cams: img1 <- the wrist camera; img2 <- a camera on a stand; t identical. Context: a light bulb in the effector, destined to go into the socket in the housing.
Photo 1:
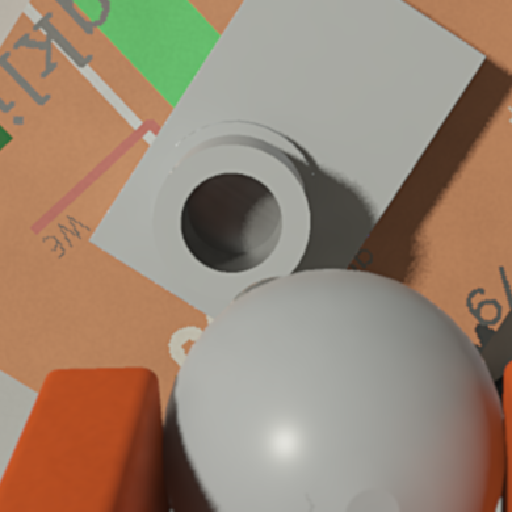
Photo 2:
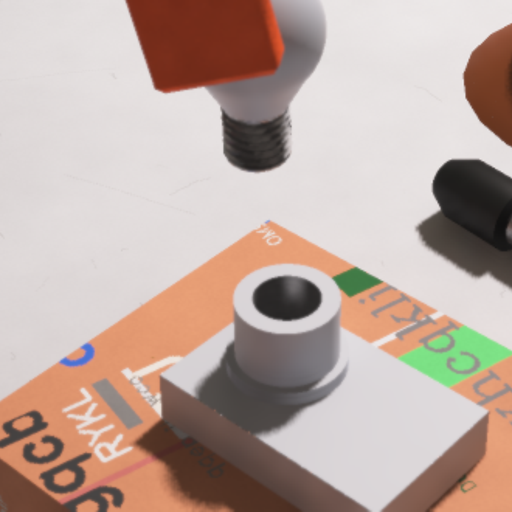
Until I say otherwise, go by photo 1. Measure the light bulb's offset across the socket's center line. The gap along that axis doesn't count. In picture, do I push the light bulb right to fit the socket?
No
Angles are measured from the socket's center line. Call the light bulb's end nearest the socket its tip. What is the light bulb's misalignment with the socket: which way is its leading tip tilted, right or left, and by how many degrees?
Left, 8 degrees
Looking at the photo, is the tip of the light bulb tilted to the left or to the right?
To the left.
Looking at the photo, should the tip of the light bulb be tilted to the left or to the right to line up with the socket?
To the right.
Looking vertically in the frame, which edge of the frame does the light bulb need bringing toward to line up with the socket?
The top edge
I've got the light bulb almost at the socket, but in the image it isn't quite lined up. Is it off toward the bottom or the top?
bottom
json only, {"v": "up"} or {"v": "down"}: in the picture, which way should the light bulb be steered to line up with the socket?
{"v": "up"}
